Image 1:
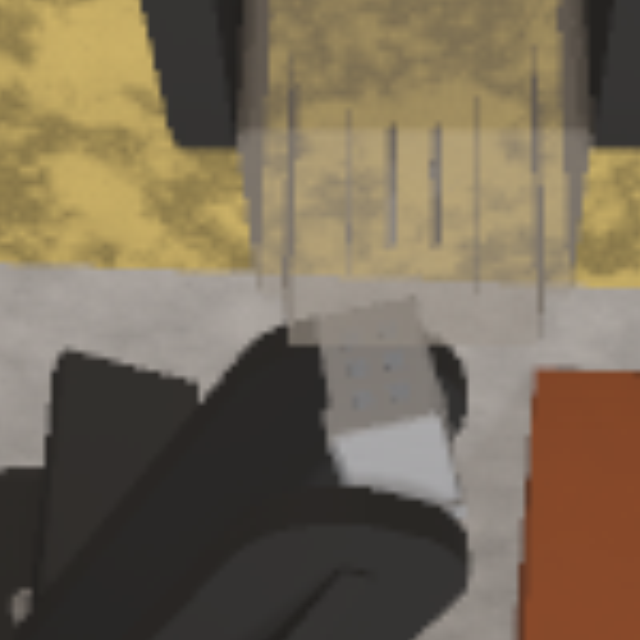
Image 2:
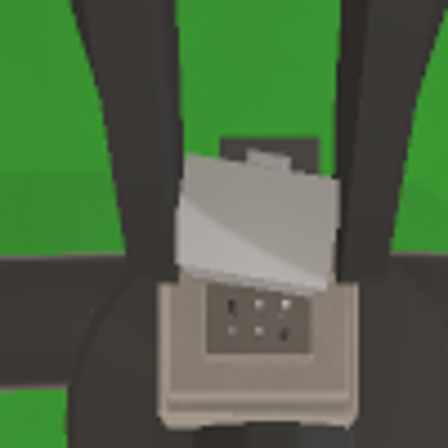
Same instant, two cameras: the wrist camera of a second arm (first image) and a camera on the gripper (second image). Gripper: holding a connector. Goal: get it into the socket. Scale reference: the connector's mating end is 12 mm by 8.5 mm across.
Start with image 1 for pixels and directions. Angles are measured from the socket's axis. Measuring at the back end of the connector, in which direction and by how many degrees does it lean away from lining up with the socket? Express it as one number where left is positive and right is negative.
-8.3°
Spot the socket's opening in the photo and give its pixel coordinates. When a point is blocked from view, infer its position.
(414, 221)
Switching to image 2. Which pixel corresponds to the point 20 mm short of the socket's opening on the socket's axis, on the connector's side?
(258, 272)
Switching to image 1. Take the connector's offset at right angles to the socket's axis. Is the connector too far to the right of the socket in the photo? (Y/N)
N
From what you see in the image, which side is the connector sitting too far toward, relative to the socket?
The left
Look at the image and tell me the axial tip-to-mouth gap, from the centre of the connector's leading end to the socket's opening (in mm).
18.9 mm
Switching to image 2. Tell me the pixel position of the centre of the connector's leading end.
(258, 242)
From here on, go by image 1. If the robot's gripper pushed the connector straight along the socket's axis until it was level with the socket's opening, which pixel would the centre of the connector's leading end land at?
(370, 220)
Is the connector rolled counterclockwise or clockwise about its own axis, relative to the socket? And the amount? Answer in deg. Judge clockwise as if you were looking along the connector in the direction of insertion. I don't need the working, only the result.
clockwise, 9.1°
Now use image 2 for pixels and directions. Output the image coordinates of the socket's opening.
(258, 314)
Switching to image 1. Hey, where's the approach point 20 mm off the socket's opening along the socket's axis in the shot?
(414, 372)
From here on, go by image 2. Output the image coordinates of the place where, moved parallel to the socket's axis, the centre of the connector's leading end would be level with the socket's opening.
(257, 286)
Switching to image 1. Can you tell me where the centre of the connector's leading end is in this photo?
(375, 364)
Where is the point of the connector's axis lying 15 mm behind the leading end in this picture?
(403, 454)
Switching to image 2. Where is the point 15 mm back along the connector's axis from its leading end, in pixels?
(257, 223)
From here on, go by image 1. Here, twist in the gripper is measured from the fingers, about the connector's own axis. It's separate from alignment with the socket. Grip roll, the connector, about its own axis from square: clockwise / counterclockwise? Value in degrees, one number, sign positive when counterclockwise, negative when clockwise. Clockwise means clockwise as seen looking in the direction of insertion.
-9.1
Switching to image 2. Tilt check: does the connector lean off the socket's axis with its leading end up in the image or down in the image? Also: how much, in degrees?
up, 8.3°
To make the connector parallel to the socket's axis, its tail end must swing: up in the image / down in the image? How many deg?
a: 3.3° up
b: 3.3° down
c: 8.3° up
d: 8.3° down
c
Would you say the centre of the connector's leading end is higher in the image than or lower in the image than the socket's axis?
higher
